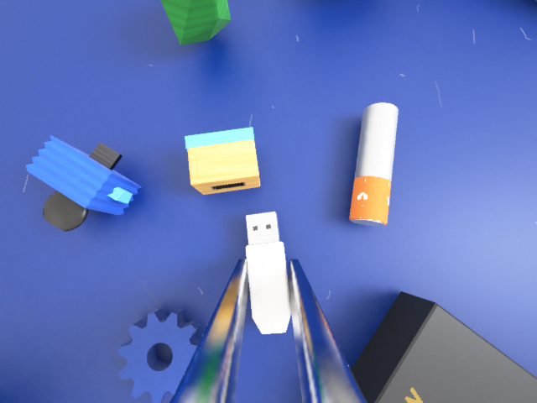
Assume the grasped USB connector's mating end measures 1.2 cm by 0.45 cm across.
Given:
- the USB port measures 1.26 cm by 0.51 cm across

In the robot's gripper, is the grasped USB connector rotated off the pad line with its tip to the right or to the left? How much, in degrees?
left, 6°
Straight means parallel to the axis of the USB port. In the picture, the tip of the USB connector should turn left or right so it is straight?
left
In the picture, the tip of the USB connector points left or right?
right
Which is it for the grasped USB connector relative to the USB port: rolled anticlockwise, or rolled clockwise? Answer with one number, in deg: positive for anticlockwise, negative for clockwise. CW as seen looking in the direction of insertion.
+9
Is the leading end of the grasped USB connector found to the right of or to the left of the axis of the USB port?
right
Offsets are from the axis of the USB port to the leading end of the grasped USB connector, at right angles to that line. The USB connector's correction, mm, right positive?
-11.7 mm
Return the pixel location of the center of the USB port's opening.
(228, 186)
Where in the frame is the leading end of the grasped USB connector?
(261, 213)
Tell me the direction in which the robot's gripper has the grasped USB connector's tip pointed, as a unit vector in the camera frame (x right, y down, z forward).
[-0.11, -0.98, 0.18]
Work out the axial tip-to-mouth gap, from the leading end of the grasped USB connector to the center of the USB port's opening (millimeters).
13.1 mm
